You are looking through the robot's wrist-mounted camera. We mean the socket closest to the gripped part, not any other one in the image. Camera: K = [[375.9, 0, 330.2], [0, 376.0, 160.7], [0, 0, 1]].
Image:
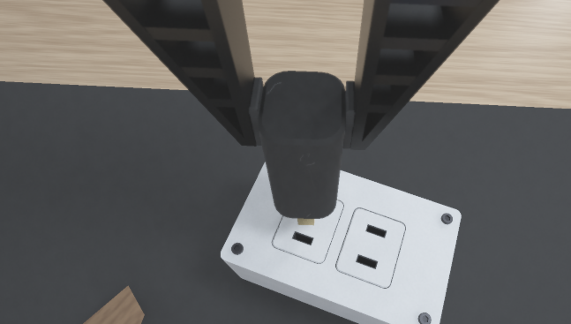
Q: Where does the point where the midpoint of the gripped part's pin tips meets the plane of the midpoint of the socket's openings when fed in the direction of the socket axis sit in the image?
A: (307, 210)
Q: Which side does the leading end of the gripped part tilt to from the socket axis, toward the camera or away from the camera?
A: Toward
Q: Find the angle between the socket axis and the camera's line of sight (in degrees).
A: 17 deg
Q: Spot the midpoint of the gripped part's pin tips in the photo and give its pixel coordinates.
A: (307, 208)
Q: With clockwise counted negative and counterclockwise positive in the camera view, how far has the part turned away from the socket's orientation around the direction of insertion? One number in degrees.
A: +18°
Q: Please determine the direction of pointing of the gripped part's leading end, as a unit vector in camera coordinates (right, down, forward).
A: [-0.04, 0.53, 0.84]
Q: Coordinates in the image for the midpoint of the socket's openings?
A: (308, 223)
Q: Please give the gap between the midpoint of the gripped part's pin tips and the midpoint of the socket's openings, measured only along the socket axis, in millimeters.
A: 2 mm
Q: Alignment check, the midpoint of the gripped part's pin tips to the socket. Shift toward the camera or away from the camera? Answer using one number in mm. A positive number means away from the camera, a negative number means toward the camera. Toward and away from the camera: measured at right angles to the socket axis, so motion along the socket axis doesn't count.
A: -5
